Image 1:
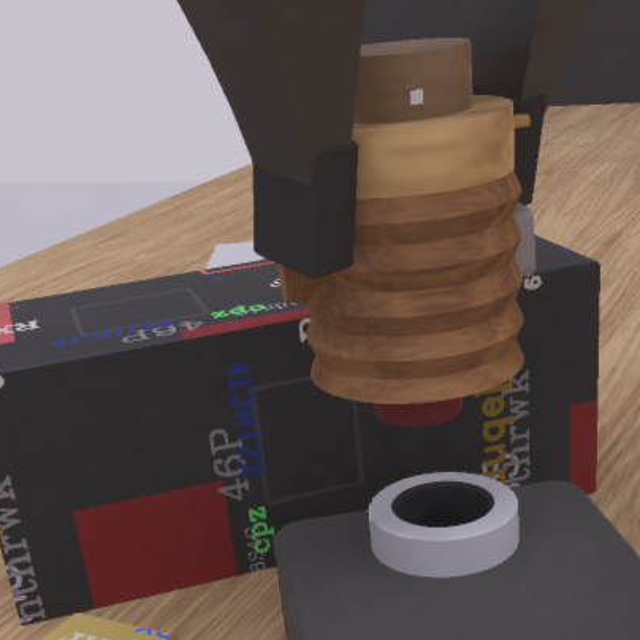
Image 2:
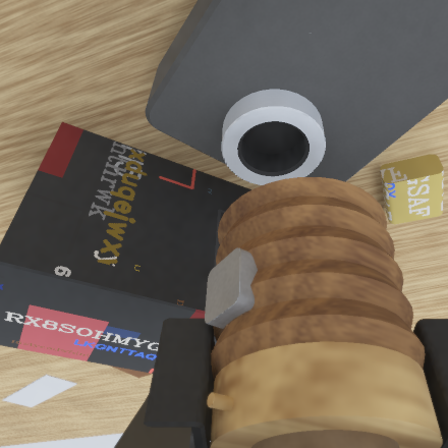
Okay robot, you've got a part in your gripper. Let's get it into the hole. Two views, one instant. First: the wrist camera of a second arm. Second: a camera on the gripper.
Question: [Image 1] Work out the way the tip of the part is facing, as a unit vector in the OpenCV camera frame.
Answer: [0.09, 0.88, 0.46]
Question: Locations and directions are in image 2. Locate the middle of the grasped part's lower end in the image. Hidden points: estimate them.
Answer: (298, 207)
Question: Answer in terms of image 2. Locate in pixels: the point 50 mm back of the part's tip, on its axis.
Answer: (321, 435)
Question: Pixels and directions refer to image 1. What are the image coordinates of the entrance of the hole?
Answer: (442, 503)
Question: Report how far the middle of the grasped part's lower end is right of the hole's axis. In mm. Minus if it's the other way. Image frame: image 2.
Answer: 5.2
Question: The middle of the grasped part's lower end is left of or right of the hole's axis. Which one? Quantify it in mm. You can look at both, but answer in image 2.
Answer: right, 5.2 mm
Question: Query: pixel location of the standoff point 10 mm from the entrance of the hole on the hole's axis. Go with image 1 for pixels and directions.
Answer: (440, 456)
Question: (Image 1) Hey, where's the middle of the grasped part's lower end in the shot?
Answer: (419, 410)
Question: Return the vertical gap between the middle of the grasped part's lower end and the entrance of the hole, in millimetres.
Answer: 21.4 mm
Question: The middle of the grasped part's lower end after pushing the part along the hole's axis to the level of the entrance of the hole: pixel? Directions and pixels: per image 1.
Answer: (425, 513)
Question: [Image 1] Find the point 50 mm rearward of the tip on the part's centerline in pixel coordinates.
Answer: (401, 125)
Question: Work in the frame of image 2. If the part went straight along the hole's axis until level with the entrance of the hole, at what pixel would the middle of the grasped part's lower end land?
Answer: (292, 150)
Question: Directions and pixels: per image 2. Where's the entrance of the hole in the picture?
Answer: (273, 150)
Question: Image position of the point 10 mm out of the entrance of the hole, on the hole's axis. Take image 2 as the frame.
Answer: (274, 175)
